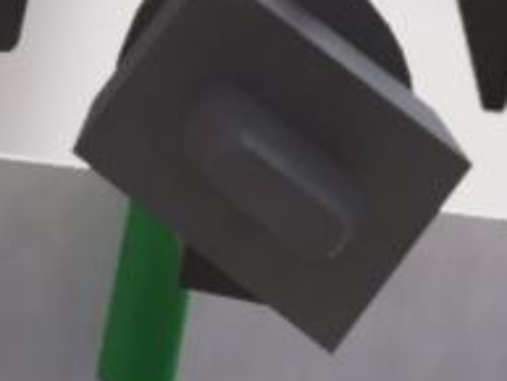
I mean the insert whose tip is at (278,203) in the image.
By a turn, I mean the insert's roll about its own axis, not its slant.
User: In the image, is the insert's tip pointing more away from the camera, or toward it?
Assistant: toward
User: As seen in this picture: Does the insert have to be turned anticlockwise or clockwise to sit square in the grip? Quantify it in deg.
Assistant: 26.2 deg anticlockwise
